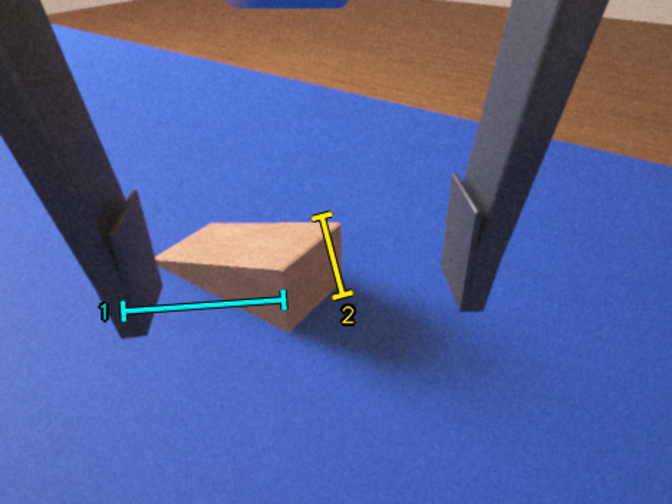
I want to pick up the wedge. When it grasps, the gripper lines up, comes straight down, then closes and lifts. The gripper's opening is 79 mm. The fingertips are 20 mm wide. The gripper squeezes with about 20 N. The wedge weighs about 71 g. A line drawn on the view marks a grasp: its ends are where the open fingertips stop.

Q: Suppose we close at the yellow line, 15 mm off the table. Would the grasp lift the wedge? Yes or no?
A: No
